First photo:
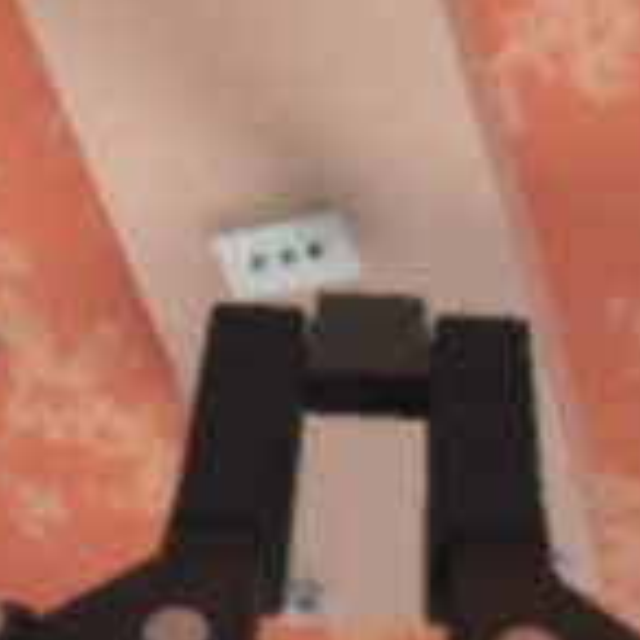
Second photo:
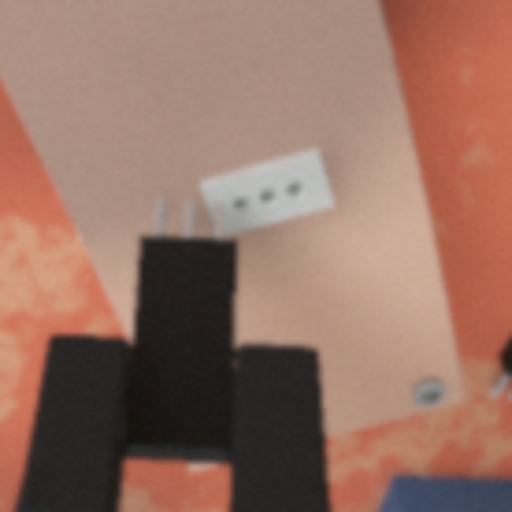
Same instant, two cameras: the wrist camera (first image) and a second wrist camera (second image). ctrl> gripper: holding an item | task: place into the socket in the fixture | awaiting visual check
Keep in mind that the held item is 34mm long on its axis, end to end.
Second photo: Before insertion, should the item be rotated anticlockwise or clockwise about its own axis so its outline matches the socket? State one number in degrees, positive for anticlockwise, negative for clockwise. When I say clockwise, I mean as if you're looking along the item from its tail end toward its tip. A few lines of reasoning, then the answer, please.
Across its tip, its midline runs from (156, 201) to (224, 204)
Matched to the socket, that would run from (157, 207) to (223, 198)
So it's rolled about 18° clockwise
So: +18
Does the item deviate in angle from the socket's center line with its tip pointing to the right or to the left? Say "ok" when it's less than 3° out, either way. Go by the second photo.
right
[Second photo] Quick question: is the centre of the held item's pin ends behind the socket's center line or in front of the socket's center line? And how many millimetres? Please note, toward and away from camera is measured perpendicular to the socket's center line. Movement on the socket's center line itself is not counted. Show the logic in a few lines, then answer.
The second photo: tip at (190, 203), socket at (269, 197)
The first photo: tip at (371, 296), socket at (286, 257)
Let g be the gap along the axis, d the offset away from the second photo's camera, and s the offset to the right in the second photo
s ≈ -9.7 mm
In the second photo it looks -1.4 mm out along the axis: 0.62 g + 0.78 d + 0.04 s = -1.4
In the first photo it looks 0.6 mm out along the axis: 0.53 g - 0.74 d + 0.42 s = 0.6
Solving: g = 3.3 mm, d = -3.9 mm
So: 3.9 mm in front
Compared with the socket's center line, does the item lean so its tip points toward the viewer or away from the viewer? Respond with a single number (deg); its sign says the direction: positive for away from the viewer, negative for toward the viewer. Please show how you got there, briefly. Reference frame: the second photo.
If it were straight, the item would be seen about 38° from end-on
It's seen about 54° from end-on
Its tail end leans 54 - 38 = 16° away from the viewer, so its tip points toward the viewer
So: -16
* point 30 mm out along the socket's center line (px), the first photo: (226, 409)
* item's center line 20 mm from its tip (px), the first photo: (368, 350)
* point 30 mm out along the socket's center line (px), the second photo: (306, 366)
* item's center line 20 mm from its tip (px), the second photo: (183, 345)
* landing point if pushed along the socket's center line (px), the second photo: (187, 186)
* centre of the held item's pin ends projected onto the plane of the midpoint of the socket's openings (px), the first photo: (375, 281)
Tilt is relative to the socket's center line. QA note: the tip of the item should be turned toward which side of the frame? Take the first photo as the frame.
Right
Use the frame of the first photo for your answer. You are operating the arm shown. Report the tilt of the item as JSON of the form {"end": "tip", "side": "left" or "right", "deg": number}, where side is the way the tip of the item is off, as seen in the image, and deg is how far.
{"end": "tip", "side": "left", "deg": 2}
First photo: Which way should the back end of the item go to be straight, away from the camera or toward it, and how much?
Away from the camera, 18 degrees.
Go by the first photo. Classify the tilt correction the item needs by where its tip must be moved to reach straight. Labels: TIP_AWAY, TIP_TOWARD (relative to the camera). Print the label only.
TIP_TOWARD
